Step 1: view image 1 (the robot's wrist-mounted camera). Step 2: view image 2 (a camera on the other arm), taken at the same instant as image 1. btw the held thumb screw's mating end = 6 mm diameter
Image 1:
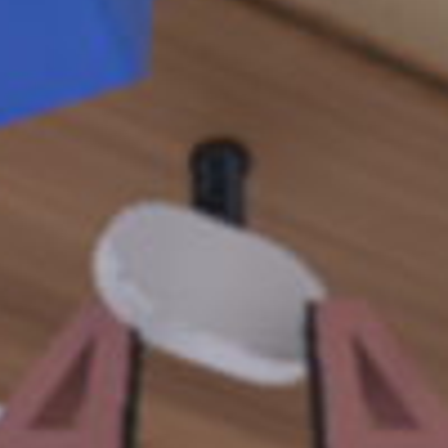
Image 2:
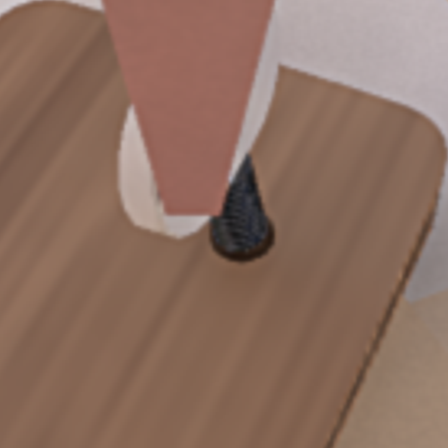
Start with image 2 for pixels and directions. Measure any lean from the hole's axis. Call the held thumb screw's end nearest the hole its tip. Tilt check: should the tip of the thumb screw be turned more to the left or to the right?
left
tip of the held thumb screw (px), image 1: (218, 167)
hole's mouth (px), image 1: (220, 164)
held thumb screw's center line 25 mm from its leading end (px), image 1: (217, 323)
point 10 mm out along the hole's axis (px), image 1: (219, 212)
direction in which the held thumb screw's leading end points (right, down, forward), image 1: [0.00, -0.53, 0.85]
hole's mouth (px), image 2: (242, 234)
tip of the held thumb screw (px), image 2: (240, 230)
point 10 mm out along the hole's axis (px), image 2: (239, 178)
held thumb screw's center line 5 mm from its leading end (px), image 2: (233, 203)
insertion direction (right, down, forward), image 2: [0.00, 0.51, 0.86]
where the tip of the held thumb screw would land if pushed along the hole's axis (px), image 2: (241, 232)
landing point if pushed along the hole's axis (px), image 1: (218, 165)
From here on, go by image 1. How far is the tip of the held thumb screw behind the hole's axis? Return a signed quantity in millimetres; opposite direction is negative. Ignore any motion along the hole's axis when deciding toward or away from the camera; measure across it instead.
0
